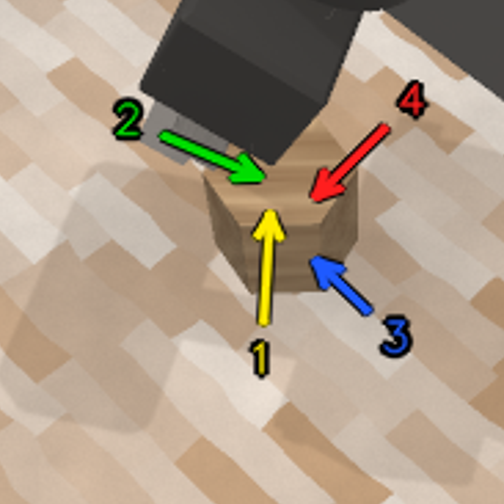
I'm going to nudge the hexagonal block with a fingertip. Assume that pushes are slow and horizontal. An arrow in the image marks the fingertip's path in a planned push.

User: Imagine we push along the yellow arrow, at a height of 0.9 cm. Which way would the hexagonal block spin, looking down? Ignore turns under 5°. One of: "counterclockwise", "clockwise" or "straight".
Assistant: clockwise
